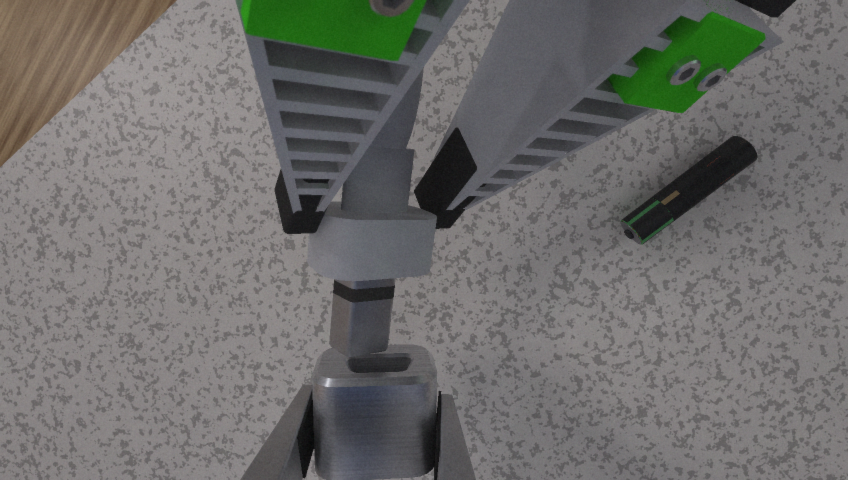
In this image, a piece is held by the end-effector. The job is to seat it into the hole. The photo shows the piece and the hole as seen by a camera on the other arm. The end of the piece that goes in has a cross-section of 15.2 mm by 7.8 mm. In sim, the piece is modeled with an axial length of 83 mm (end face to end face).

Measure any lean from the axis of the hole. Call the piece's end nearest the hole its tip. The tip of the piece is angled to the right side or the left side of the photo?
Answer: It is angled to the left side.

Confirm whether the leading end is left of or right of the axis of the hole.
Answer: Left

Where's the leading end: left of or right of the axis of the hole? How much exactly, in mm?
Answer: Left, 4 mm

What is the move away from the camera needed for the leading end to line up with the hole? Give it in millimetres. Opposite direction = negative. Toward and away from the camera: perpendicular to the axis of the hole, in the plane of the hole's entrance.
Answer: 0

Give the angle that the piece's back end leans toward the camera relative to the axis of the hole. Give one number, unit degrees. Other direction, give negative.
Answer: 5

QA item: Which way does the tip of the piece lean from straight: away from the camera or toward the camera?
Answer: The tip leans 5° away from the camera.

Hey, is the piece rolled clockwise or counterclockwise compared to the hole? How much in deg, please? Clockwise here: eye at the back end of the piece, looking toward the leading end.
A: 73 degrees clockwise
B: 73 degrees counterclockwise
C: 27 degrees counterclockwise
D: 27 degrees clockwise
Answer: C

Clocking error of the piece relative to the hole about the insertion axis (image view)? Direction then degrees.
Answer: CCW 27 deg
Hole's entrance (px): [379, 362]
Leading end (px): [361, 347]
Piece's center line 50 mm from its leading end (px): [381, 148]
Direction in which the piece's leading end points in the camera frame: [-0.12, 0.96, 0.24]
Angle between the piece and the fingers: 42 degrees
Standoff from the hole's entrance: 4 mm
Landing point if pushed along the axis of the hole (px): [361, 363]
